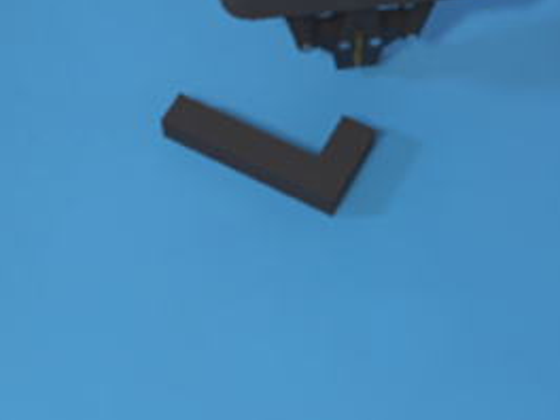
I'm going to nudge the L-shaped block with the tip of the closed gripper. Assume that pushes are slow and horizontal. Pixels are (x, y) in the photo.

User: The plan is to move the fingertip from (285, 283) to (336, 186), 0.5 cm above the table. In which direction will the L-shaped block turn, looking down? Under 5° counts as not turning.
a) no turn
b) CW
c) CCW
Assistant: c
